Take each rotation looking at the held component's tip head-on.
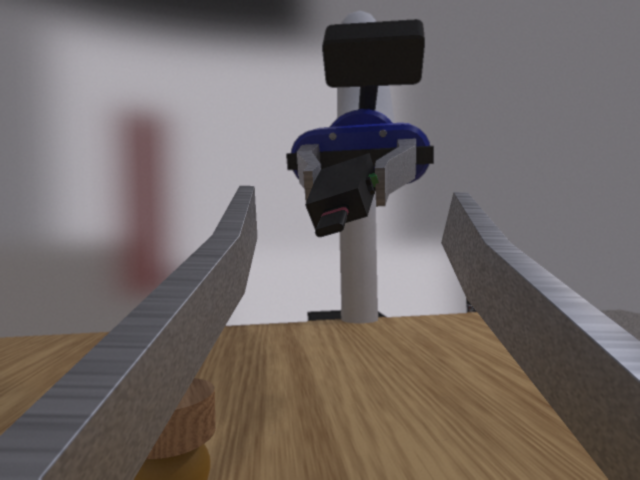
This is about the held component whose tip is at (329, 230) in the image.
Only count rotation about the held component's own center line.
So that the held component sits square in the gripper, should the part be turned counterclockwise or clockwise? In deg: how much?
clockwise, 16°
